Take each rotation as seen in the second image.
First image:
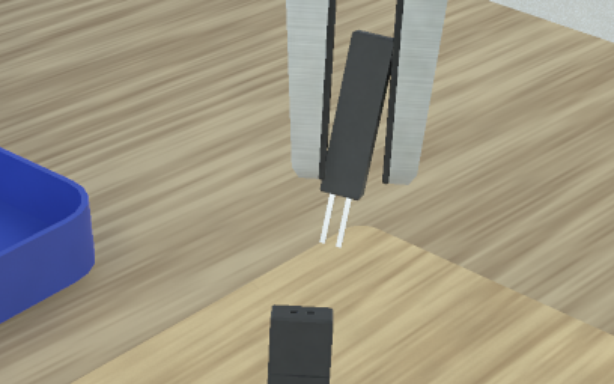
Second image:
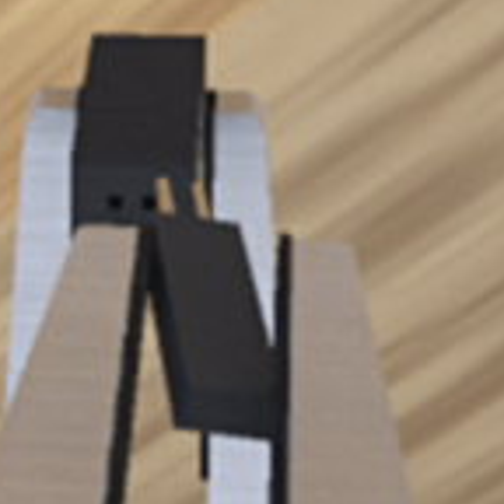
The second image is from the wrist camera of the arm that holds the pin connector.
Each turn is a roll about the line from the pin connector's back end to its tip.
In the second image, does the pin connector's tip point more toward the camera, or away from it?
Away
